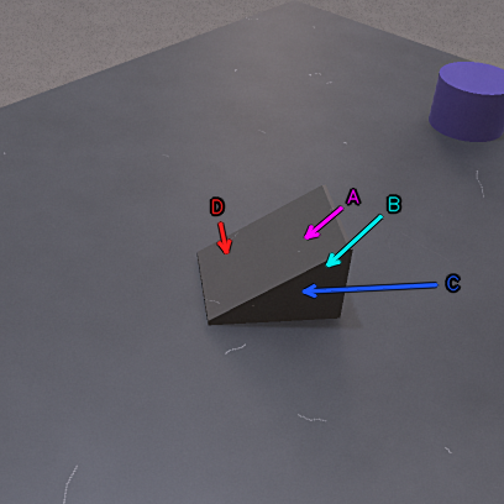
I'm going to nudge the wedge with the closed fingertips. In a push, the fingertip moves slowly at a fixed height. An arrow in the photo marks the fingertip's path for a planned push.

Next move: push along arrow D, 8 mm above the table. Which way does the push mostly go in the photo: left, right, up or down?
down

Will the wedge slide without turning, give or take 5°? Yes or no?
No
